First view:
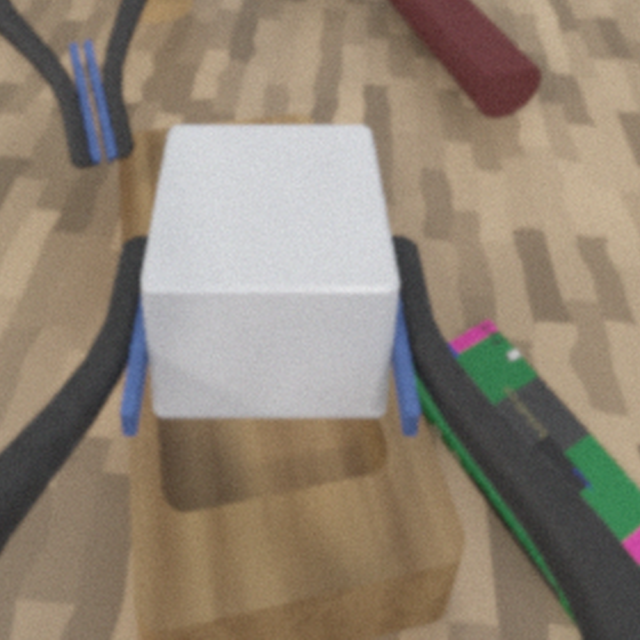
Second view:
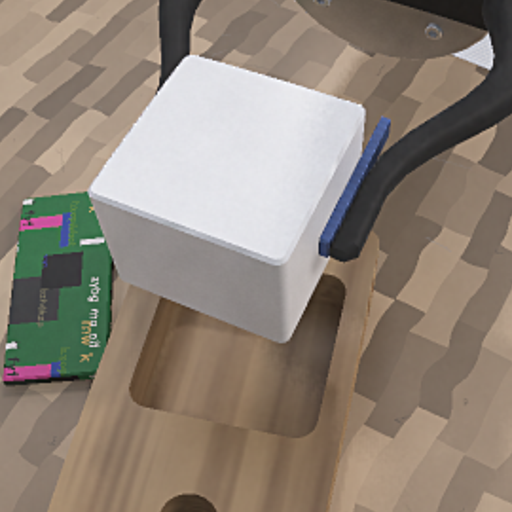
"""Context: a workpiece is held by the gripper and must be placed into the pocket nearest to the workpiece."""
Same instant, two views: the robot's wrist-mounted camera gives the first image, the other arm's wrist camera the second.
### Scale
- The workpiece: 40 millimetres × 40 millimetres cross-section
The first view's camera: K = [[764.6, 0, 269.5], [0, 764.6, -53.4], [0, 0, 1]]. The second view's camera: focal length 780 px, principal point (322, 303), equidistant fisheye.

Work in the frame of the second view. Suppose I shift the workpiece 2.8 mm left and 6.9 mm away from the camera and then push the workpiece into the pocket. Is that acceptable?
Not yet. That move goes the wrong way. Tilt the workpiece's rear end 3° away from the camera, pivoting on its lower end. Roll it 11° counterclockwise, as seen from its rear end. Move the workpiece 2.8 mm left and 6.9 mm towards the camera. Then guide it straight in.
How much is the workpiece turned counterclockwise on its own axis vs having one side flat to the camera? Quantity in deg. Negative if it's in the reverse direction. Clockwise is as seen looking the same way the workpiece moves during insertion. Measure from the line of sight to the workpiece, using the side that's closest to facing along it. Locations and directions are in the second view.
-32
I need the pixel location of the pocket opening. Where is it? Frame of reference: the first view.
(260, 380)
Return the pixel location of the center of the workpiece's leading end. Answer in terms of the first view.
(269, 318)
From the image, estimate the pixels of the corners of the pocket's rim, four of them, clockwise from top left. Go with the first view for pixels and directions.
(148, 305), (333, 276), (395, 469), (163, 517)
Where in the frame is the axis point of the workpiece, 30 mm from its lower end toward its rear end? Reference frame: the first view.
(269, 199)
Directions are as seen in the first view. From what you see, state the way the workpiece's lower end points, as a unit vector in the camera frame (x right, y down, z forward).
[0.00, 0.91, 0.42]
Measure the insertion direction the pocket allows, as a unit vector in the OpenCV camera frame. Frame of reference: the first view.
[-0.03, 0.88, 0.47]
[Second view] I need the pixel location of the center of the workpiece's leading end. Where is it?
(239, 238)
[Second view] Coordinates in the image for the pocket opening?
(240, 338)
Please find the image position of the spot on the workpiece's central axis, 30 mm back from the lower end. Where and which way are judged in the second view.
(229, 148)
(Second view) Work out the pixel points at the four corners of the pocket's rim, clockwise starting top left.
(178, 248), (349, 278), (313, 441), (123, 402)
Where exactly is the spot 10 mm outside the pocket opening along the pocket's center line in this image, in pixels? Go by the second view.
(237, 317)
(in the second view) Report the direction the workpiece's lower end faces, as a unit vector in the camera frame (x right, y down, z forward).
[-0.02, 0.48, 0.88]
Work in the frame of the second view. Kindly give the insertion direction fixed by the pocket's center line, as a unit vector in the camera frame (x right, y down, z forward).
[-0.02, 0.53, 0.85]
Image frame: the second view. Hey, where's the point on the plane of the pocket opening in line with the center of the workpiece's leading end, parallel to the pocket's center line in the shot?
(248, 312)
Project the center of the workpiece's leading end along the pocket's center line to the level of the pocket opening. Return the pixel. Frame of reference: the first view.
(266, 413)
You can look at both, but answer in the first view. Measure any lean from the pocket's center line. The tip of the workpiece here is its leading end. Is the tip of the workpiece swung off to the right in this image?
Yes.
